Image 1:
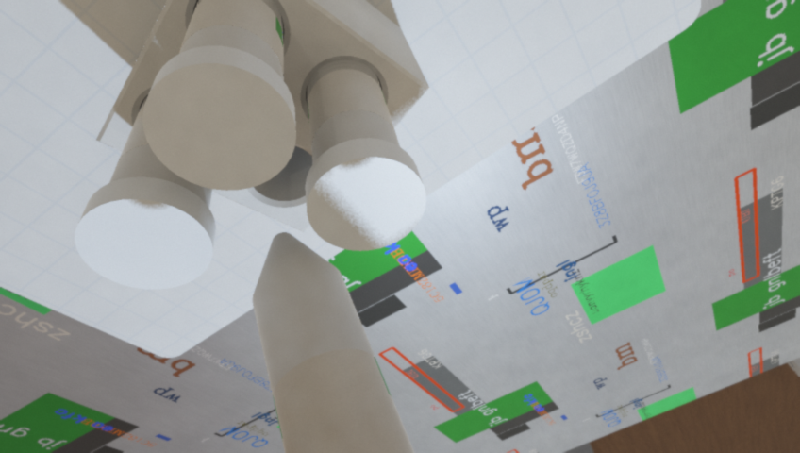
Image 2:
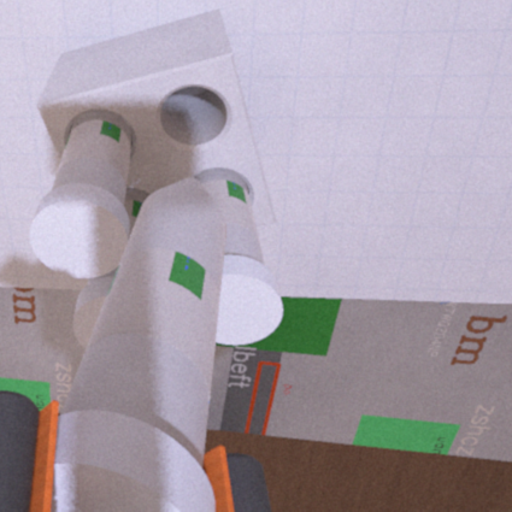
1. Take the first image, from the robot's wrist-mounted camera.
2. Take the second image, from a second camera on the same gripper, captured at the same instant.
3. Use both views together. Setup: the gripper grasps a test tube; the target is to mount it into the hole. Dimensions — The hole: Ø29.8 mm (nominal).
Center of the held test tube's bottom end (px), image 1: (282, 240)

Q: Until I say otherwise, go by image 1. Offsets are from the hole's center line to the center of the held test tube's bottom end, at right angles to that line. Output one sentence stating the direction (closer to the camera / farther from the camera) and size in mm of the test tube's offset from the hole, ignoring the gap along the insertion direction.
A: The test tube is 5 mm closer to the camera.

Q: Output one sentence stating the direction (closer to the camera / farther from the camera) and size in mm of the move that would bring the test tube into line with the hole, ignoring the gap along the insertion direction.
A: Move it 5 mm farther from the camera.
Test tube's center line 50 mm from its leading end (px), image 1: (318, 354)

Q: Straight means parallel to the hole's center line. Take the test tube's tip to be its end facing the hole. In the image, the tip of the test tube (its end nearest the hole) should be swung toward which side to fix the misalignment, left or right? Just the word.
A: right
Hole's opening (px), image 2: (193, 118)
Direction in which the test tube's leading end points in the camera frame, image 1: [-0.37, -0.63, 0.68]
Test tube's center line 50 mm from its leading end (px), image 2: (170, 271)
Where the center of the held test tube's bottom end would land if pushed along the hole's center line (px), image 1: (282, 167)
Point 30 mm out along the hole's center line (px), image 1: (284, 223)
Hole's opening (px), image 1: (284, 176)
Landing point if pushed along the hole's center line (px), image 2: (187, 126)
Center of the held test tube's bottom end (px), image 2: (191, 186)
